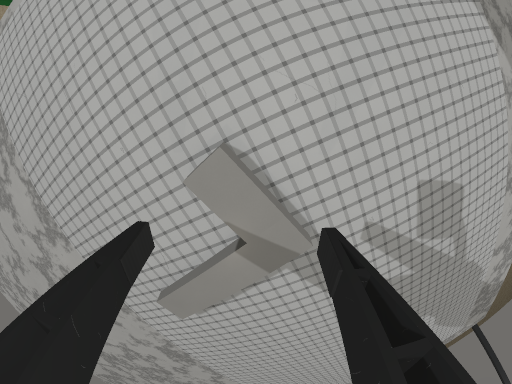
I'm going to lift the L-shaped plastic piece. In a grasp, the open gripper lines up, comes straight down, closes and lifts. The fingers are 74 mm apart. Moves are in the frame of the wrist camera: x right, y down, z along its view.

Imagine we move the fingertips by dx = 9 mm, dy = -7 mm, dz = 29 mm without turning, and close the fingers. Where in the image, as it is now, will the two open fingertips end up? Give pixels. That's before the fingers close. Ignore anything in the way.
(188, 214) and (320, 217)

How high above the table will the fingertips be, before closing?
14 mm

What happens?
A finger catches its edge, and pushes it aside.

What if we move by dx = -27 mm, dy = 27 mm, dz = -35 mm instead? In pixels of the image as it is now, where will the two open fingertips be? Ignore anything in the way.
(68, 308) and (255, 347)

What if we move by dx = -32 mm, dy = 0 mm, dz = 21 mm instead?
(120, 225) and (246, 233)
